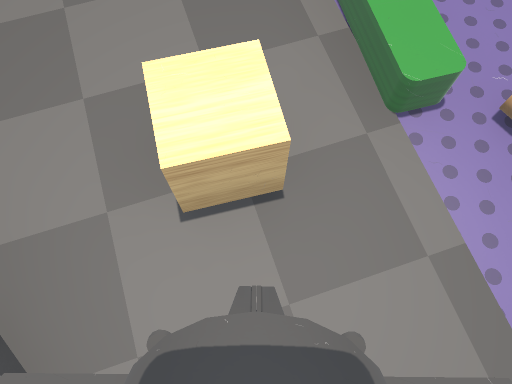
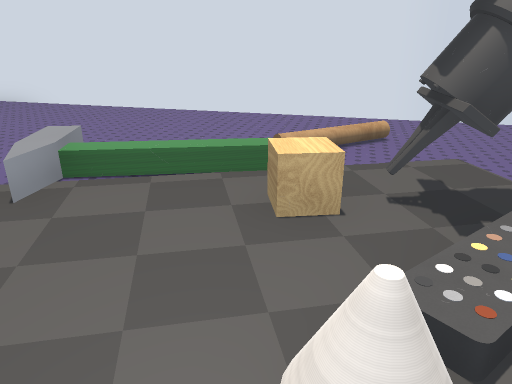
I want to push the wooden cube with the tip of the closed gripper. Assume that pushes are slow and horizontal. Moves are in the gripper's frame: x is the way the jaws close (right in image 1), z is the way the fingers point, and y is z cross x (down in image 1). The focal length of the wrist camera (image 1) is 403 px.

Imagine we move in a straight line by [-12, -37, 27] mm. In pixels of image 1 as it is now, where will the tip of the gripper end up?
[226, 167]

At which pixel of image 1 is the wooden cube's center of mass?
[218, 131]

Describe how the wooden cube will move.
It slides along with almost no turn.

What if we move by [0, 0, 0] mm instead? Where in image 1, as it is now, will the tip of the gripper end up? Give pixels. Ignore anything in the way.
[257, 290]

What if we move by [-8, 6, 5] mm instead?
[232, 299]

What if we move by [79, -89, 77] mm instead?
[428, 37]

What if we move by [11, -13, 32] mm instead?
[284, 222]

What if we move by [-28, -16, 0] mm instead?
[172, 246]

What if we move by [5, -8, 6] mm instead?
[269, 260]
